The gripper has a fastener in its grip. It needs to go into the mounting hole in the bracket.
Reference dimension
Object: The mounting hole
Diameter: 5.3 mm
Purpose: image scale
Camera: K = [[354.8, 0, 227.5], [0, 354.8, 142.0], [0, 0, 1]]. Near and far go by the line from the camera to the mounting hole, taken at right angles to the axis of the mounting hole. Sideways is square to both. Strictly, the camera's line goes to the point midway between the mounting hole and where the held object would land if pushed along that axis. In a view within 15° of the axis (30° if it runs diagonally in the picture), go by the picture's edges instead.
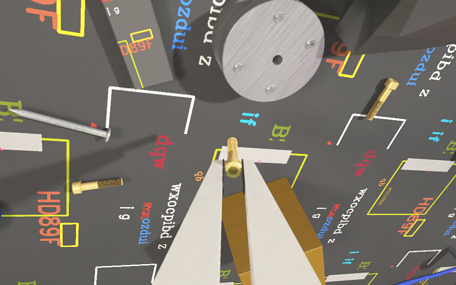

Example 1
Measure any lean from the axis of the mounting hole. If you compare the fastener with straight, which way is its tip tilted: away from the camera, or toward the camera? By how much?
Away from the camera, 18 degrees
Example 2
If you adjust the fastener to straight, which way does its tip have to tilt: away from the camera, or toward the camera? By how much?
Toward the camera, 18 degrees
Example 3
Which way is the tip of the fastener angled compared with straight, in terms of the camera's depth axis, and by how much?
Away from the camera, 18°
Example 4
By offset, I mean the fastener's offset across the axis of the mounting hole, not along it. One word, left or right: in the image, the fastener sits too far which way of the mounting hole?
left
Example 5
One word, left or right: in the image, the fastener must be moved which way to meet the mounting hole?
right
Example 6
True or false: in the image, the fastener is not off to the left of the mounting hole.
False
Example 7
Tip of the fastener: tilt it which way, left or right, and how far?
5° to the left
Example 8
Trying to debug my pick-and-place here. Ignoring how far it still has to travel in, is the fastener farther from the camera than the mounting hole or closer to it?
Farther
